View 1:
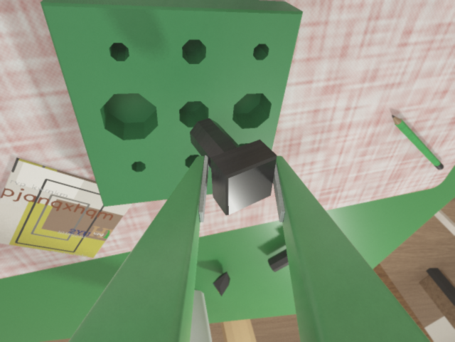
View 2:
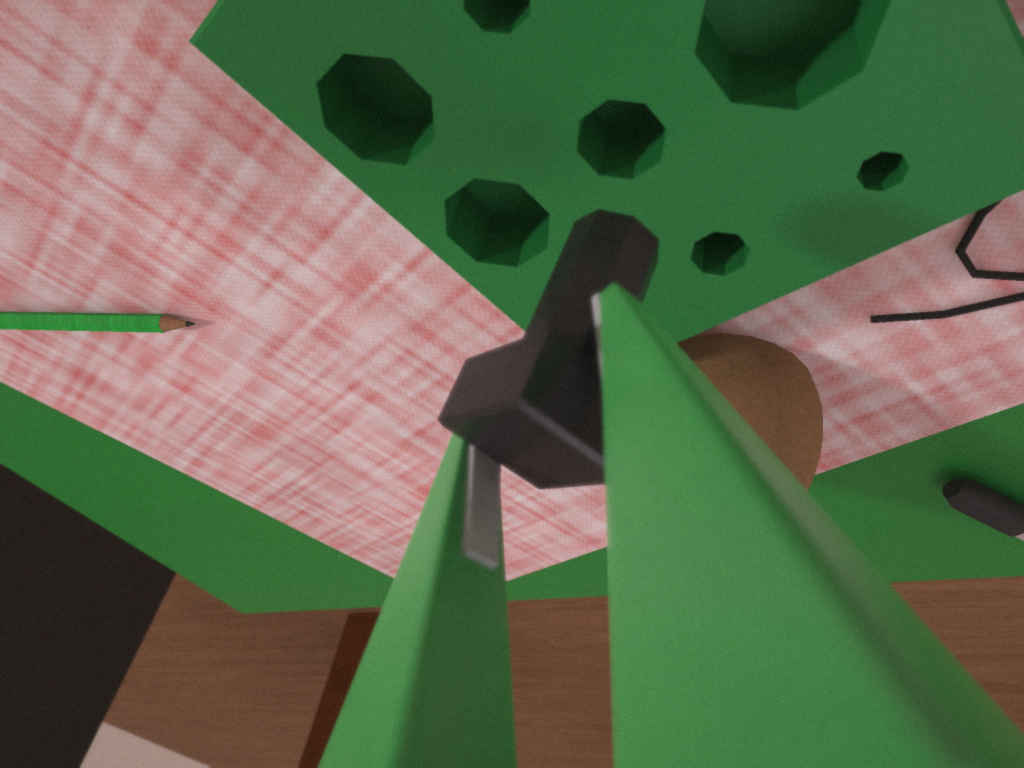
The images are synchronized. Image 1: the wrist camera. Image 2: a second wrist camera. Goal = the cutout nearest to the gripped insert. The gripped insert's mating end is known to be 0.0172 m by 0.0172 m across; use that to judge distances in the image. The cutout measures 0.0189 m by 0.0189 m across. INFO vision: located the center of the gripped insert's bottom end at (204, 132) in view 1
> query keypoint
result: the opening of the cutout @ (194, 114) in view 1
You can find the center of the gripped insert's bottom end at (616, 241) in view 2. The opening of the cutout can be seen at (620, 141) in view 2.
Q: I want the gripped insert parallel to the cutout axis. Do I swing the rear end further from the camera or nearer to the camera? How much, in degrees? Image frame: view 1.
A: nearer, 4°
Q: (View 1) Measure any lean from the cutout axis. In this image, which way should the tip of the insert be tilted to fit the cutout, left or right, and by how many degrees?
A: Right, 16 degrees
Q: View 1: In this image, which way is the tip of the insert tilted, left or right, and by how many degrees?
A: Left, 16 degrees
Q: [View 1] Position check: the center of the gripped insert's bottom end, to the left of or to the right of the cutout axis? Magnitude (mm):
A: right, 3 mm
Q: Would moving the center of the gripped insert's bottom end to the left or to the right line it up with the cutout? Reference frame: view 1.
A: left
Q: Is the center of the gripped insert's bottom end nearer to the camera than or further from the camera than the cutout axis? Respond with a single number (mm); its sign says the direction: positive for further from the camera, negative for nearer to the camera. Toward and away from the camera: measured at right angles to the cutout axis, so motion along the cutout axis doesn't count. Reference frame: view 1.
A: -4
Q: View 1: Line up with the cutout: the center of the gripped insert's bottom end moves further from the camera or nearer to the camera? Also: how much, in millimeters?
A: further, 4 mm
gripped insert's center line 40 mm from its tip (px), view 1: (241, 176)
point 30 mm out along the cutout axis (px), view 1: (201, 141)
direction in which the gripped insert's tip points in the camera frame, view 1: [-0.49, -0.59, 0.64]
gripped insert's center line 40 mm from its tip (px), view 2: (547, 410)
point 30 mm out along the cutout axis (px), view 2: (607, 228)
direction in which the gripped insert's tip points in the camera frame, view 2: [0.37, -0.83, 0.42]
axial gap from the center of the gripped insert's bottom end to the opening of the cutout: 28 mm
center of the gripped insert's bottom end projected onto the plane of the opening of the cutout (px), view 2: (628, 159)
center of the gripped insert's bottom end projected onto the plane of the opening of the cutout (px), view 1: (196, 107)
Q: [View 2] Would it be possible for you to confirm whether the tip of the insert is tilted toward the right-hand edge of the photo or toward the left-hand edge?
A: It is tilted toward the right-hand edge.
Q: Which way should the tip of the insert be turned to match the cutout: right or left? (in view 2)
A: Left
